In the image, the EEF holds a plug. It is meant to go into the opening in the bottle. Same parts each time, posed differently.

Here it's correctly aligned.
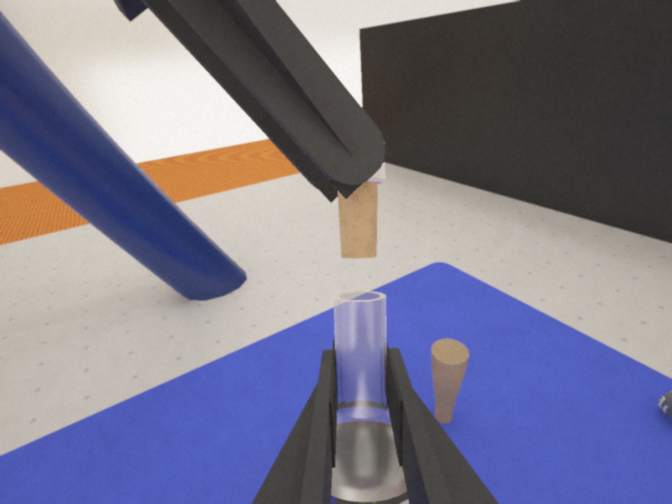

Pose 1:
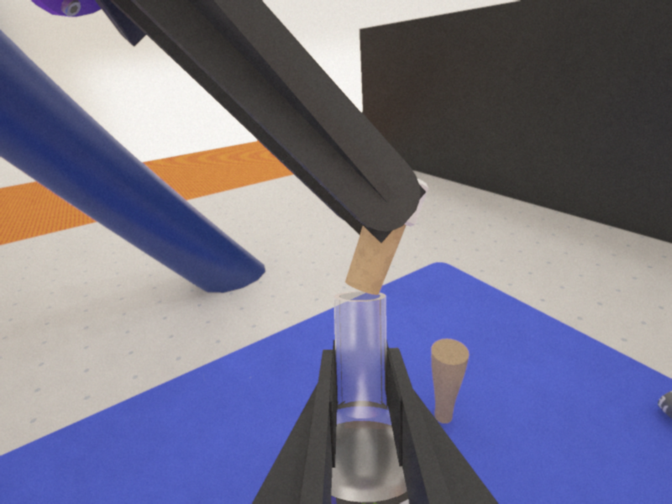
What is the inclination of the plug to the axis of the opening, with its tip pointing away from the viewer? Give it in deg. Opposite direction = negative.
1

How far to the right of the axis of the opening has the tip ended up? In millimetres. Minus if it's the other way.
0.7

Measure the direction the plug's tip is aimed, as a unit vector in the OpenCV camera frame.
[-0.33, 0.94, 0.12]

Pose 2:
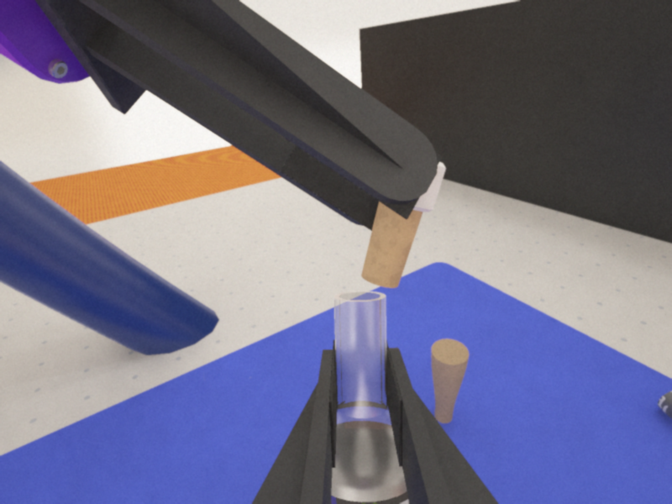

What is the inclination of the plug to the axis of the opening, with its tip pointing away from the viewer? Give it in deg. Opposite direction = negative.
8

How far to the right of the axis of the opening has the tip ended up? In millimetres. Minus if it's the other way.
6.2

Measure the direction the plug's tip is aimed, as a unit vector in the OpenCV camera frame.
[-0.24, 0.94, 0.23]

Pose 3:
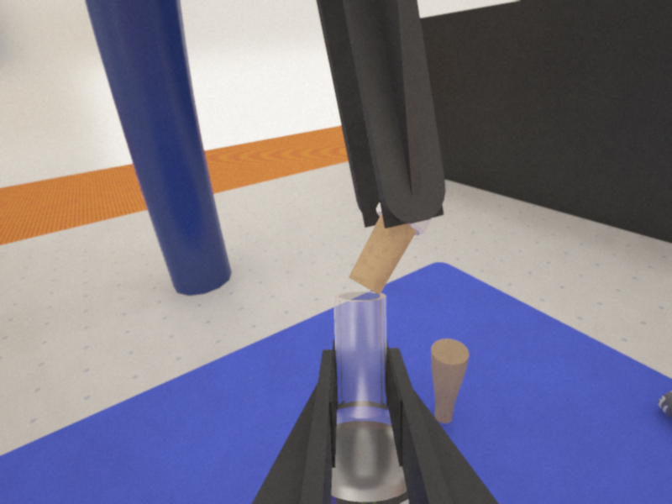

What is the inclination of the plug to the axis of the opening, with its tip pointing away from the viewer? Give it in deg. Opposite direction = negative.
-11

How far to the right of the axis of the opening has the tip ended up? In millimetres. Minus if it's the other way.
1.4

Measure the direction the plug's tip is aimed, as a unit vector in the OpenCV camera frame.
[-0.49, 0.87, -0.06]
